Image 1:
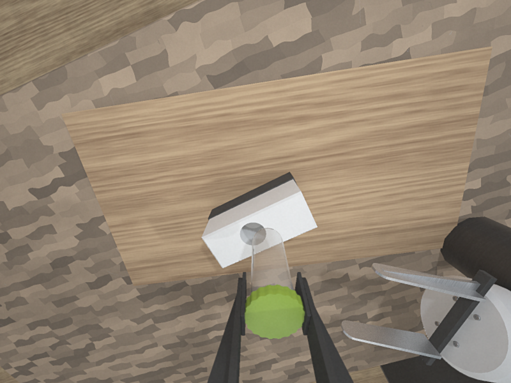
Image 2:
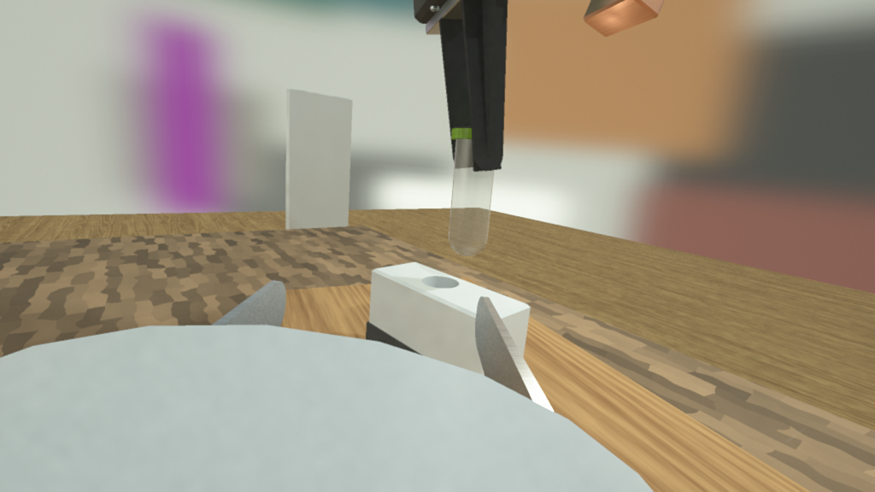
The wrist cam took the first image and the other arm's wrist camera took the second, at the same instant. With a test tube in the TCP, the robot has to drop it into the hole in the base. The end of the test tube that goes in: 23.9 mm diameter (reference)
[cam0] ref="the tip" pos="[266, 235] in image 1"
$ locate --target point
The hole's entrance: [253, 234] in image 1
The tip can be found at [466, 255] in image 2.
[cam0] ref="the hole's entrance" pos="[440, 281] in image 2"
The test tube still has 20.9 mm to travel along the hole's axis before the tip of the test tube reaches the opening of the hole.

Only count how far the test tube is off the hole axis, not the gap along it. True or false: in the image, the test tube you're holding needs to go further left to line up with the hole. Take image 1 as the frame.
True
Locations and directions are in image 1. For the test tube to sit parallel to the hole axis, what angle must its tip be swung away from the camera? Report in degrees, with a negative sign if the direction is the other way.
+0.4
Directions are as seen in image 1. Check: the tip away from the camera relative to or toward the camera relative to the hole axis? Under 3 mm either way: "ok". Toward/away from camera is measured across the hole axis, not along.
Toward
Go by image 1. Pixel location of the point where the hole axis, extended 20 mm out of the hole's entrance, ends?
[253, 246]
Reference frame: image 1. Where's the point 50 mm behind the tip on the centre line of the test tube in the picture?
[271, 279]
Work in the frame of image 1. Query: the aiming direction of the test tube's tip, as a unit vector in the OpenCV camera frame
[0.00, -0.34, 0.94]
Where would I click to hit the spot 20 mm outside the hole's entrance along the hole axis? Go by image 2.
[443, 252]
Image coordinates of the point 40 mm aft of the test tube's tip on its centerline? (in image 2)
[472, 190]
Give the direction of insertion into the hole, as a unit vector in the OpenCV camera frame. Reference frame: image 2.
[-0.08, 0.97, 0.21]
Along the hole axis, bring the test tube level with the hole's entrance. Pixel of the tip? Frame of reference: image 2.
[462, 287]
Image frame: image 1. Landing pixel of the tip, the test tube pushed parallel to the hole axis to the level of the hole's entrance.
[265, 223]
